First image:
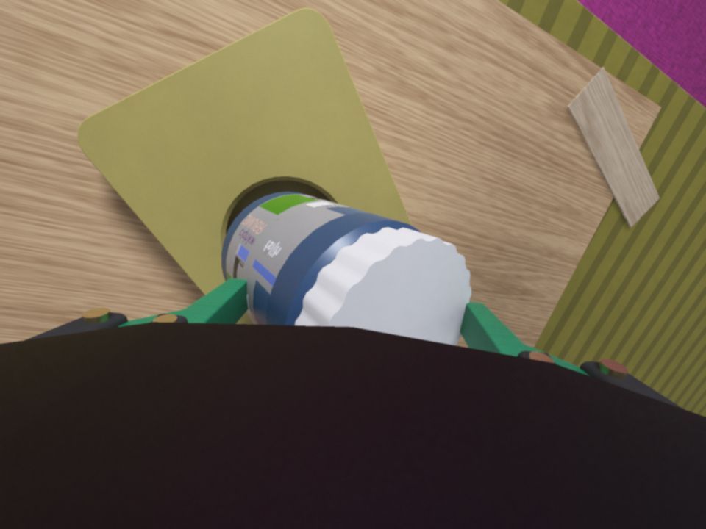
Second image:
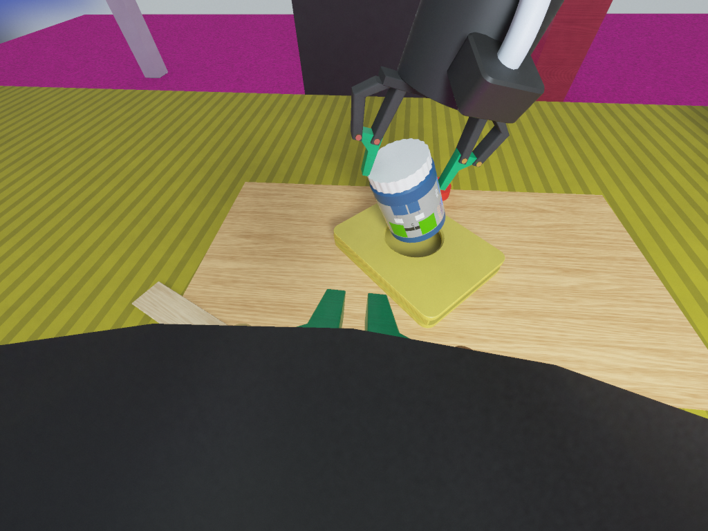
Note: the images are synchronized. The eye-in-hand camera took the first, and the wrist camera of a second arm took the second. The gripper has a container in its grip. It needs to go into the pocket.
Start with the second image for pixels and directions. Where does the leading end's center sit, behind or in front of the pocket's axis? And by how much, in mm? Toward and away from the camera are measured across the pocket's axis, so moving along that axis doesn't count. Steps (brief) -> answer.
The second image: leading end at (416, 221), pocket at (413, 234)
The first image: leading end at (286, 254), pocket at (288, 241)
Let g be the gap along the axis, d the offset away from the second image's camera, and s the offset to the right in the second image
s ≈ 1.1 mm
In the second image it looks 13.9 mm out along the axis: 0.72 g + 0.7 d = 13.9
In the first image it looks 5.9 mm out along the axis: 0.27 g + 0.81 d - 0.52 s = 5.9
Solving: g = 17.1 mm, d = 2.3 mm
=> behind, 2.3 mm
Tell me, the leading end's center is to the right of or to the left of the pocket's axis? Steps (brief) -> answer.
Leading end at (416, 221), pocket at (413, 234)
Gap along the axis ≈ 17.0 mm
Pushed straight in, it lands at (414, 233)
Its miss has a component of 1.1 px to the right
Scale that way ≈ 0.92 px/mm
Offset = 1.1 / 0.92 = 1.2 mm
=> right
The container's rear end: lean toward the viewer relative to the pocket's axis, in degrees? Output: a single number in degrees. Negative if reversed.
8
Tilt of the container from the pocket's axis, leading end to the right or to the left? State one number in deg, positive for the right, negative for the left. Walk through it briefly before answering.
Leading end at (416, 221)
50 mm back along its center line: (405, 186)
If it were straight, that would be at (424, 181)
The difference has a component of 18.1 px to the left
At about 1.09 px/mm, that's 18.1 / 1.09 = 16.6 mm
Its rear end leans asin(16.6 / 50) = 19° that way, so its leading end points to the right
=> 19
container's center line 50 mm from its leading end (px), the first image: (344, 295)
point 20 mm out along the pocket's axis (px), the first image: (290, 252)
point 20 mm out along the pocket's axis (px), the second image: (415, 220)
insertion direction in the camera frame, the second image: [0.03, 0.63, 0.78]
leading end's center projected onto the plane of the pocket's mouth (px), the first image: (284, 244)
